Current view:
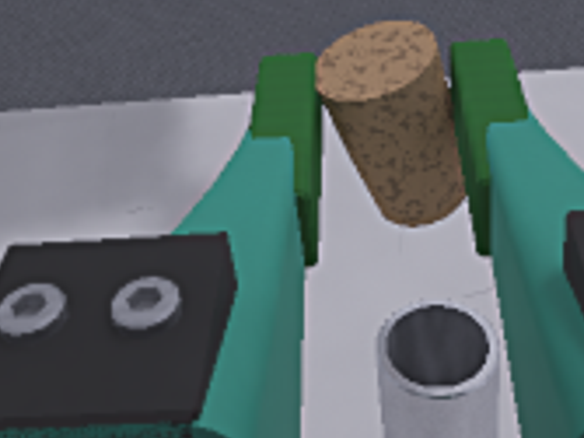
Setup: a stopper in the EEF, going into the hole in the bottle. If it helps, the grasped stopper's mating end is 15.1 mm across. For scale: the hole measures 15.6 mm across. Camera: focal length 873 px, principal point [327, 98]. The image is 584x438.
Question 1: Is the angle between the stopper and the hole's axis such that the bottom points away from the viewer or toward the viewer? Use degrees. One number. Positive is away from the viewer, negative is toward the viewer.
3
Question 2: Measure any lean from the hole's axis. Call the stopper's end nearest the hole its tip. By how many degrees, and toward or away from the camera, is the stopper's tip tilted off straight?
3 degrees, away from the camera.
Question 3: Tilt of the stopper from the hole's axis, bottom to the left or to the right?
right
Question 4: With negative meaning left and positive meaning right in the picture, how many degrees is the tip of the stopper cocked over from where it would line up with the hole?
13°
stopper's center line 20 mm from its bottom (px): [381, 80]
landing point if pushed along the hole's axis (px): [427, 320]
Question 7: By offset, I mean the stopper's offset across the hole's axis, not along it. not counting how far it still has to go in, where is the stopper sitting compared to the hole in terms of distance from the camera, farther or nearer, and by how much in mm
farther, 4.6 mm
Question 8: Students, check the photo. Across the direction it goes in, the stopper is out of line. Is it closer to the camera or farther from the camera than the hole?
Farther
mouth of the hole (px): [437, 344]
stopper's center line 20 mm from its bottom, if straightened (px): [417, 71]
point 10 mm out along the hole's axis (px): [435, 299]
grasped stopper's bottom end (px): [422, 192]
